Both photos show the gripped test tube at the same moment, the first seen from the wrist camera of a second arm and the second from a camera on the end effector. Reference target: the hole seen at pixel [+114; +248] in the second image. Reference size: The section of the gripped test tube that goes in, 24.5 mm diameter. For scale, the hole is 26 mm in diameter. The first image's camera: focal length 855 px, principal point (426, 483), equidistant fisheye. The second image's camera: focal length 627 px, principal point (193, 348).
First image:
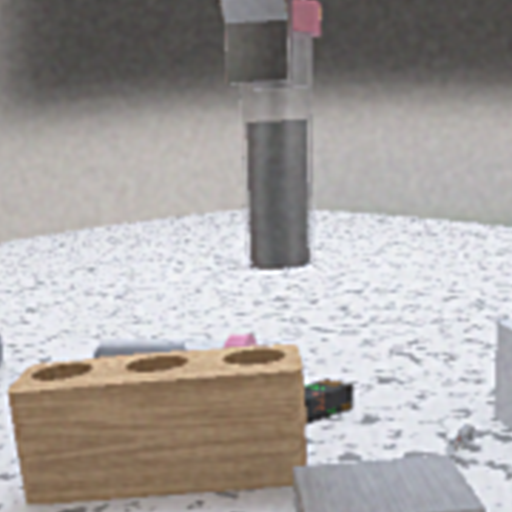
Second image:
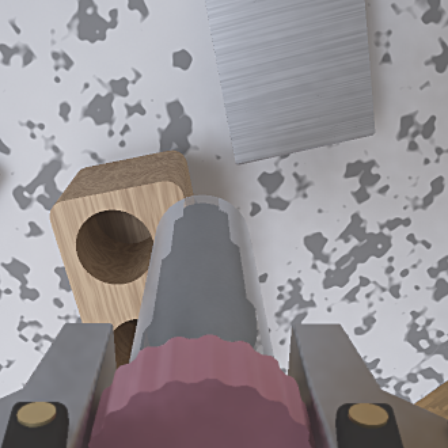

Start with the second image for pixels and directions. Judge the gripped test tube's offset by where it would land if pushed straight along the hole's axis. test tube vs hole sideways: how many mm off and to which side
24.4 mm, right

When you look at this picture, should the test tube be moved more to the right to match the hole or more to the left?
left

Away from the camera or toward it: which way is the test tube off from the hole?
toward
